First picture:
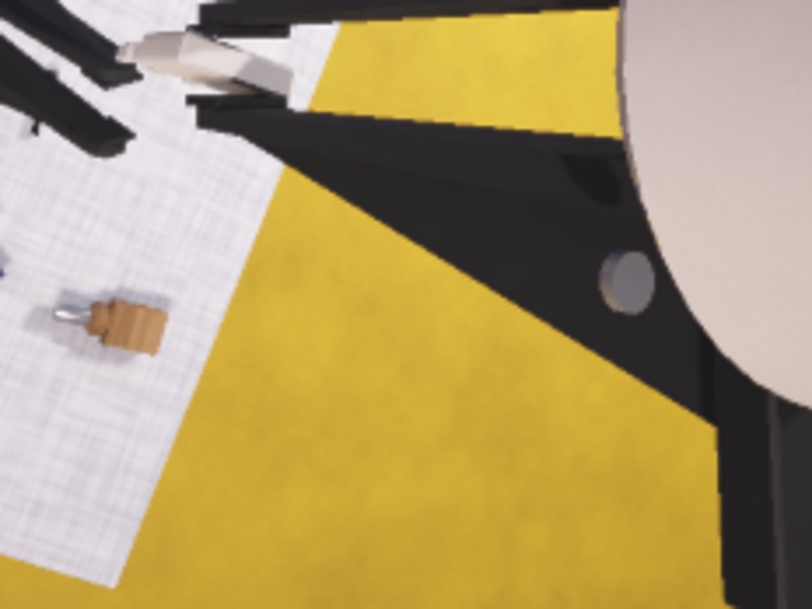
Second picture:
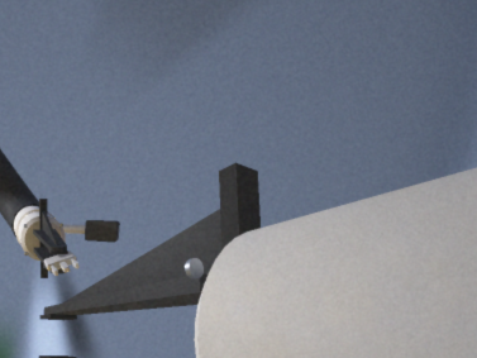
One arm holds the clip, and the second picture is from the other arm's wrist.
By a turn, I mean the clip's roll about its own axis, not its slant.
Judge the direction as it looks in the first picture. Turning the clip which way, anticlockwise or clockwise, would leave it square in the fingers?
Anticlockwise
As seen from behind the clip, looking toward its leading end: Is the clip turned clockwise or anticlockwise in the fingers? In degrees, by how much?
16.6° clockwise
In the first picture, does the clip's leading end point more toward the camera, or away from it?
Away
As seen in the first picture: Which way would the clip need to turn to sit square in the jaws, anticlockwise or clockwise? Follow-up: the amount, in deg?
16.6° anticlockwise
